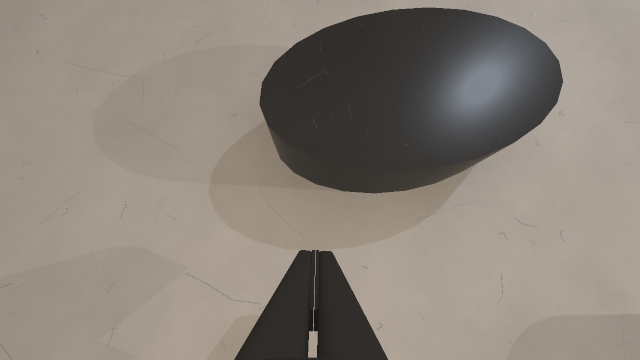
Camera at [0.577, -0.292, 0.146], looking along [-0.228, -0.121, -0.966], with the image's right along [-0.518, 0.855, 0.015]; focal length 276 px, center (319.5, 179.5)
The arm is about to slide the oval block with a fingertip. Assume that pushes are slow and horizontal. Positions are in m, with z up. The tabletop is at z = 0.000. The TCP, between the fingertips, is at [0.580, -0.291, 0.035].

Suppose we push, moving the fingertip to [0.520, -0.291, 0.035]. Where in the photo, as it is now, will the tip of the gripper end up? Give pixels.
[384, 139]

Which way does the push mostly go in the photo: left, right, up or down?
up

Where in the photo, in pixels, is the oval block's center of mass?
[399, 106]

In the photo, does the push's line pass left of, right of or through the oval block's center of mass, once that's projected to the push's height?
Through it

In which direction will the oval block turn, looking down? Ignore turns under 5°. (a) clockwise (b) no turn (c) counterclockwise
b

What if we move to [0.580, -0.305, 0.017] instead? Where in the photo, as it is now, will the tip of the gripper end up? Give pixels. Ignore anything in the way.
[288, 243]
